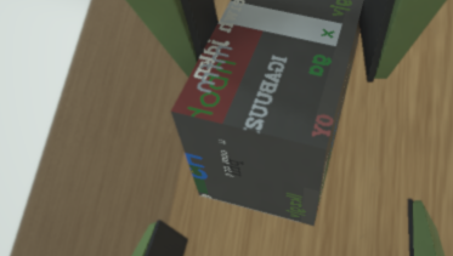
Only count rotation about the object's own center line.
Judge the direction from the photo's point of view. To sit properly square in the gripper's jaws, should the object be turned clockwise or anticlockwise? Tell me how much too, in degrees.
Anticlockwise, 16 deg

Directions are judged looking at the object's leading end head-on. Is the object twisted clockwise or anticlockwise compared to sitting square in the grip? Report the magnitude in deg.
Anticlockwise, 16 deg
